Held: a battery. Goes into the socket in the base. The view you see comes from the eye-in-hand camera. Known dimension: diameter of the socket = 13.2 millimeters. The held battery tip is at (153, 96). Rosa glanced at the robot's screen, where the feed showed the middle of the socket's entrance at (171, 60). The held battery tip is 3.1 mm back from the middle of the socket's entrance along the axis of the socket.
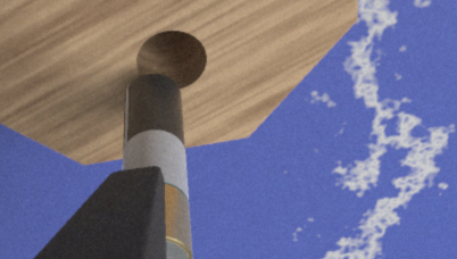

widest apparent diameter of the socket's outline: 71 px
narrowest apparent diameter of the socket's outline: 59 px
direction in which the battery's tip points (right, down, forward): [-0.12, -0.51, 0.85]

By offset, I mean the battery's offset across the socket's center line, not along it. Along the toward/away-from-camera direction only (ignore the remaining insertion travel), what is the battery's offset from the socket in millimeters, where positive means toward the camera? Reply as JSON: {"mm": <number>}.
{"mm": -5.3}

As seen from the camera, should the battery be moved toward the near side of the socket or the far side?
near

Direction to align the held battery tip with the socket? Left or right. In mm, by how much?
4.2 mm right

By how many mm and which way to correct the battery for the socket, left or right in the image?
4.2 mm right

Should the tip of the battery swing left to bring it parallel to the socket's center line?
yes

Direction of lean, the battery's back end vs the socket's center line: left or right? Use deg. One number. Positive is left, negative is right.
+2
